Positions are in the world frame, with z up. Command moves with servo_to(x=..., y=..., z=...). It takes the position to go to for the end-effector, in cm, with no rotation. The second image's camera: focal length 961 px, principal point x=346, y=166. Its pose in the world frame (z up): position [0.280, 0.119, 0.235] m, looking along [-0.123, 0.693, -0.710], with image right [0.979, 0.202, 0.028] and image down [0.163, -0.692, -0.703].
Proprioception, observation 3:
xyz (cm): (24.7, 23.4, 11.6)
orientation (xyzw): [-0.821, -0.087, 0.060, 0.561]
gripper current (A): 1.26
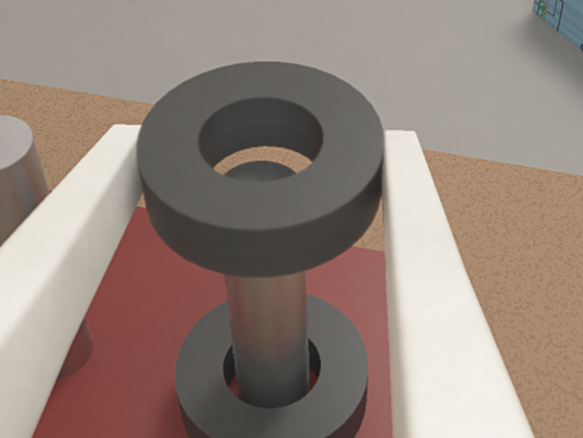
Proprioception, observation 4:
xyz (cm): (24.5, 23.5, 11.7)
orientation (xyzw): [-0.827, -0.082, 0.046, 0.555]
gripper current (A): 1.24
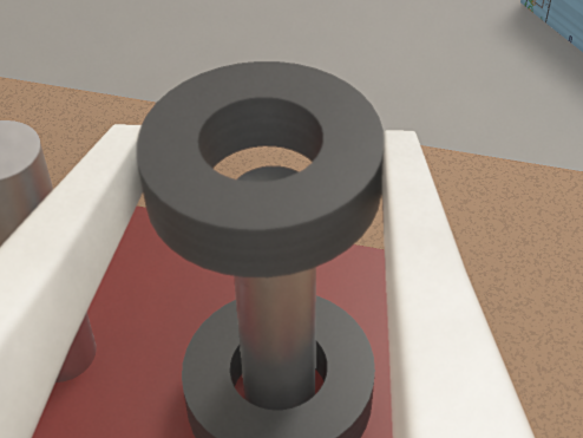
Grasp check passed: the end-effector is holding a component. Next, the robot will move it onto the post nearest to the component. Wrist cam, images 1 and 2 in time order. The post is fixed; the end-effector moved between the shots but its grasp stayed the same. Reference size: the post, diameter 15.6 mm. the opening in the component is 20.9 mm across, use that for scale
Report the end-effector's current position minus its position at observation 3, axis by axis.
(-0.2, 0.1, 0.1)
